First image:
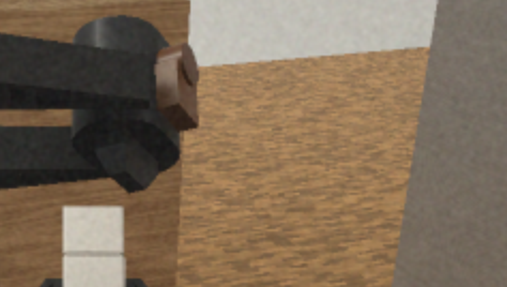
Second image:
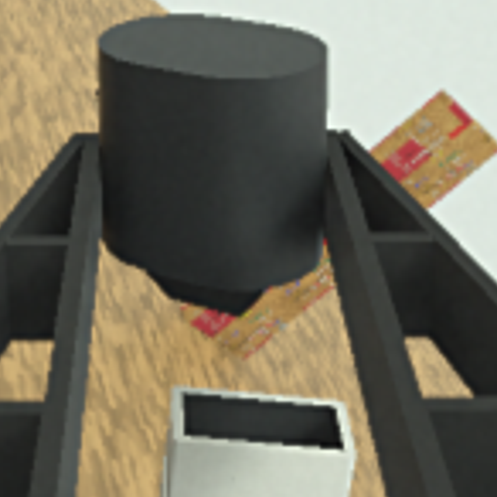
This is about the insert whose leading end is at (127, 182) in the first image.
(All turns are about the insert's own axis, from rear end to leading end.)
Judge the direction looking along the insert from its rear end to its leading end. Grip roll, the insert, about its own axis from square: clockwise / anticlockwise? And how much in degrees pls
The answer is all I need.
Clockwise, 29°

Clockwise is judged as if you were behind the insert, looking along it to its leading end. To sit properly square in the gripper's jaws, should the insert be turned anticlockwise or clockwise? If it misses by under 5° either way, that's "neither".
Anticlockwise
